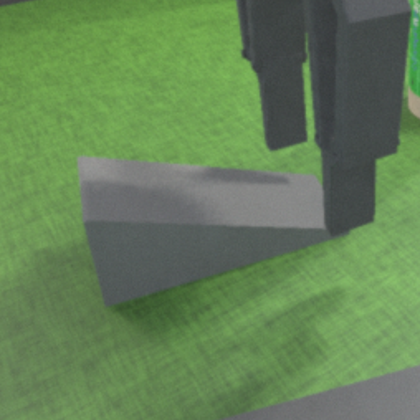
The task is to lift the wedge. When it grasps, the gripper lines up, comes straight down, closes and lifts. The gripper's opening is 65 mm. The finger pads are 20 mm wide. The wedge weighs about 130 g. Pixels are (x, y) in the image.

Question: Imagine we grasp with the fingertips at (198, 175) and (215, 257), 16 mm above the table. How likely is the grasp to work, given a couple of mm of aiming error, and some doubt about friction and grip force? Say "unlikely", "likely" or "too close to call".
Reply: likely
